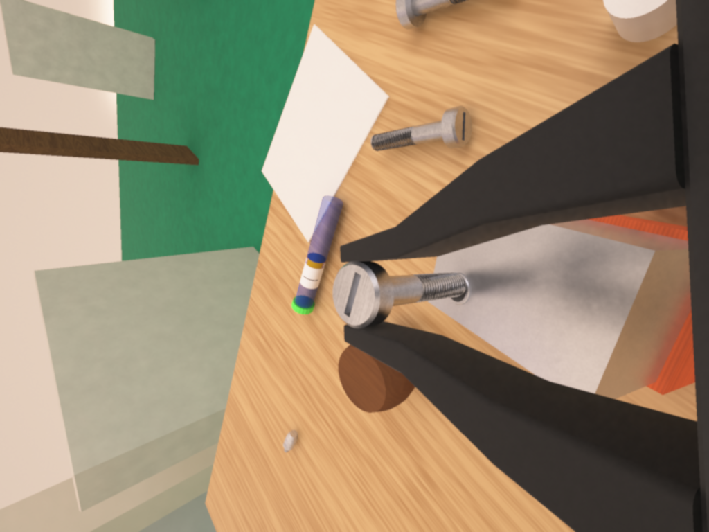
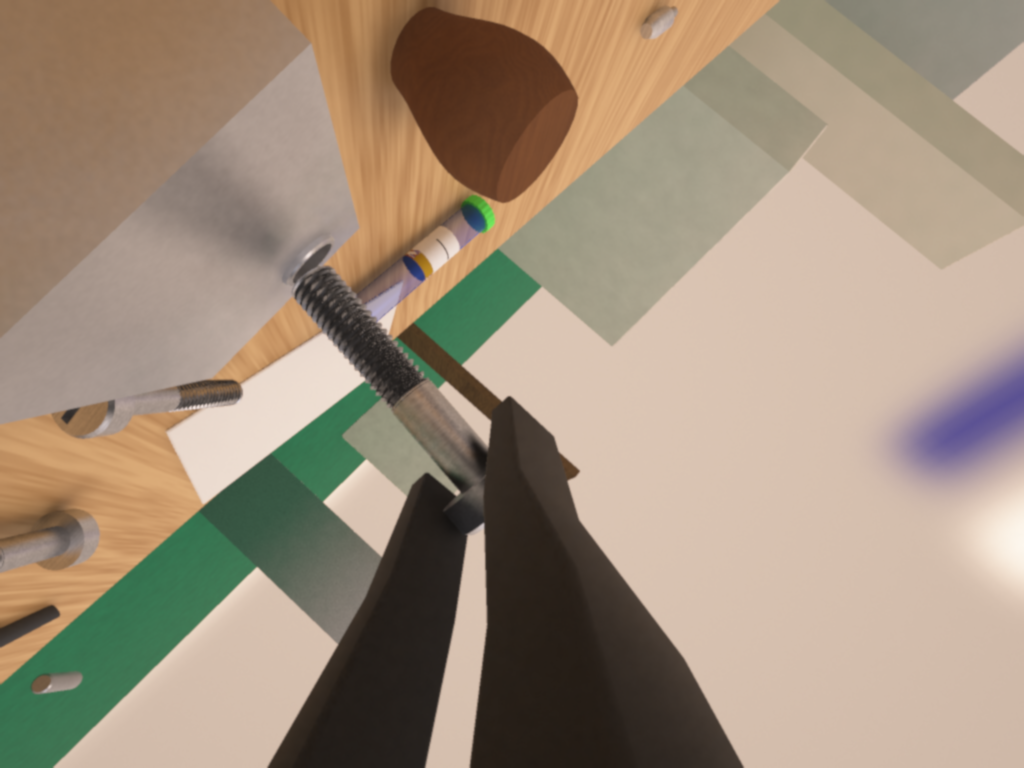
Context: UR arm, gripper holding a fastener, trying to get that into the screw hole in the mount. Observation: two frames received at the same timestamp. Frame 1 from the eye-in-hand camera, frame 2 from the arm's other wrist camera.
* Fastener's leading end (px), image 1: (455, 284)
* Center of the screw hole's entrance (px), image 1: (456, 288)
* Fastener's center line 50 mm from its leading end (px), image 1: (370, 293)
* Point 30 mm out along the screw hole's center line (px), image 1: (395, 294)
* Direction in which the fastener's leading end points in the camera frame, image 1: [0.71, -0.01, 0.70]
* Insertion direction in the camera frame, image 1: [0.89, -0.04, 0.46]
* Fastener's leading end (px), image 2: (312, 281)
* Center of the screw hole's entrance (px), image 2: (312, 263)
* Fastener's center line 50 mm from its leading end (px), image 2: (478, 473)
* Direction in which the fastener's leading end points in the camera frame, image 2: [-0.66, -0.75, 0.04]
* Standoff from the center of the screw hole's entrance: 2.6 mm
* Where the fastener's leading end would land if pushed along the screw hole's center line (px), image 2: (301, 272)
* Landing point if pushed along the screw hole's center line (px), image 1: (460, 284)

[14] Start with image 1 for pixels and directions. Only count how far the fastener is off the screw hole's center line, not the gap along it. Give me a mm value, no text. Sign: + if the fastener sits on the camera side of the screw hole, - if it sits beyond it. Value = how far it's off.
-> 2.4

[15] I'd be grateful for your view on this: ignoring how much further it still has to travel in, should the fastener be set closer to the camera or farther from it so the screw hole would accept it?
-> farther

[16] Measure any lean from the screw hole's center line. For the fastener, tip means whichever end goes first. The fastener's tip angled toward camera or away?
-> away

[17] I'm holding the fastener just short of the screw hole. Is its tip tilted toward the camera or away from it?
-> Away from the camera.

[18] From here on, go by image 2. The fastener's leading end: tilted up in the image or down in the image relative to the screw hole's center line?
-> Up

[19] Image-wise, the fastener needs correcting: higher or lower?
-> Higher
